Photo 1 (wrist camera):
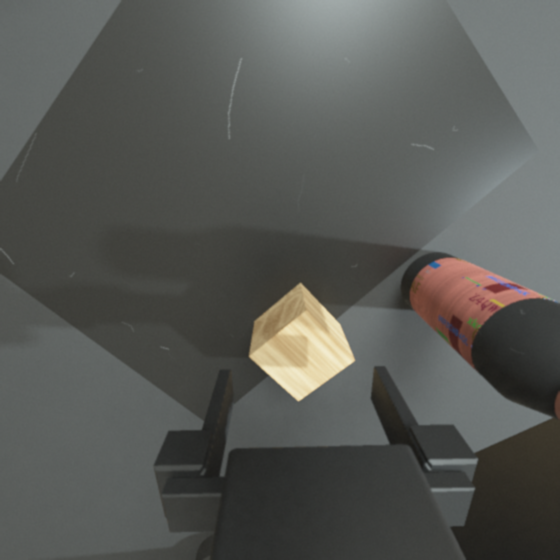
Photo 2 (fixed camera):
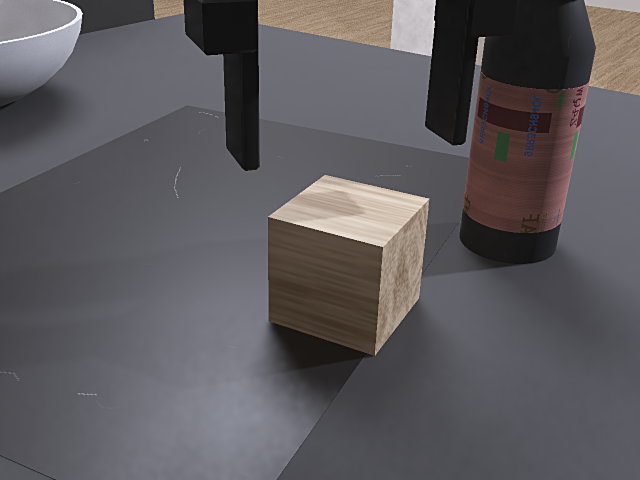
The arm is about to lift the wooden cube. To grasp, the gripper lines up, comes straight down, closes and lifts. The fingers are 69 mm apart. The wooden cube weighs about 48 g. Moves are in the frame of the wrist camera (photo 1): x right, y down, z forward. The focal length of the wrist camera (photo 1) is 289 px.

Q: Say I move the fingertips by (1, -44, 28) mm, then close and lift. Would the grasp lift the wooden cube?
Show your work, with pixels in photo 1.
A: Open fingertips: (242, 294) and (358, 292)
Their height above the table: 25 mm
Way in: clear.
The fingers overlap it by 18 mm from their tips.
They only catch its edge, so the first finger pushes it aside.
Answer: No
